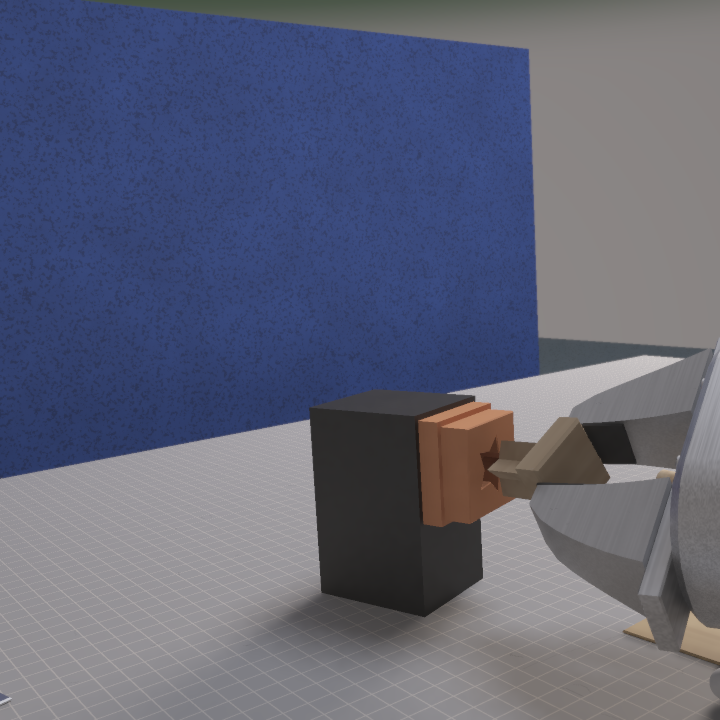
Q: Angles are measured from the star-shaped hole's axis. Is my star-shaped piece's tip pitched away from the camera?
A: Yes.

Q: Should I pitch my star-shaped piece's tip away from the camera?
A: No.
